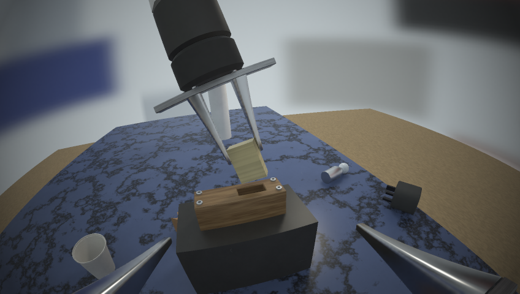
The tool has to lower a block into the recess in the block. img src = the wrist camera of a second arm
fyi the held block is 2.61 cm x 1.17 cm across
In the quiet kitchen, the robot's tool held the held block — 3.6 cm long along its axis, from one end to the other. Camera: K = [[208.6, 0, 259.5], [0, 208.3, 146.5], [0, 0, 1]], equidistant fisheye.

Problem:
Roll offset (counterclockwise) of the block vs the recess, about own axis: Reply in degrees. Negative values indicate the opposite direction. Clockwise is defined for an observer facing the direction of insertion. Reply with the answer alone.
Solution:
-22
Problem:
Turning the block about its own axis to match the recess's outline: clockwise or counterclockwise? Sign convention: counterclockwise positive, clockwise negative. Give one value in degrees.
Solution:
22
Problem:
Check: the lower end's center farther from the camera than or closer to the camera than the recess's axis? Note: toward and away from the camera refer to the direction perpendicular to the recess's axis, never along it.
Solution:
farther
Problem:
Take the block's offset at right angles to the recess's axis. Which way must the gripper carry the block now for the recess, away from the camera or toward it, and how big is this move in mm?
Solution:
Toward the camera, 3 mm.
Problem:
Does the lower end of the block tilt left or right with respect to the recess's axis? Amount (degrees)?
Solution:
18 degrees right
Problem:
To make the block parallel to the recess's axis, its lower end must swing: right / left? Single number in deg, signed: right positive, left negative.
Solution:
-18
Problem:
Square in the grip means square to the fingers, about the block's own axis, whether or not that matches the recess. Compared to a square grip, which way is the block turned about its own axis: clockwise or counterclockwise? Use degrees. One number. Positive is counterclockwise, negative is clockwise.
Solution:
-22
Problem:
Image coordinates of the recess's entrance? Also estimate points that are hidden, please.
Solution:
(251, 189)
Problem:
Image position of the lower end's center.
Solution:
(254, 177)
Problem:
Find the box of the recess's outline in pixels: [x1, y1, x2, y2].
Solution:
[236, 183, 266, 195]
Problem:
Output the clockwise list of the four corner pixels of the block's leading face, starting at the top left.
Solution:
(243, 178), (268, 171), (267, 176), (241, 184)
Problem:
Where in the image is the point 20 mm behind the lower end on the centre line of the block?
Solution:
(247, 159)
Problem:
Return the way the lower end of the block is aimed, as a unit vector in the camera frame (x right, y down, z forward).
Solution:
[0.36, 0.89, 0.26]
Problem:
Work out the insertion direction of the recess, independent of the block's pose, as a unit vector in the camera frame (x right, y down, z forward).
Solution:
[0.05, 0.93, 0.37]
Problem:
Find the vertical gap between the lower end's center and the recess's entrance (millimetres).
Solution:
11
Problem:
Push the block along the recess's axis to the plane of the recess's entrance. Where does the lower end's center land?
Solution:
(255, 187)
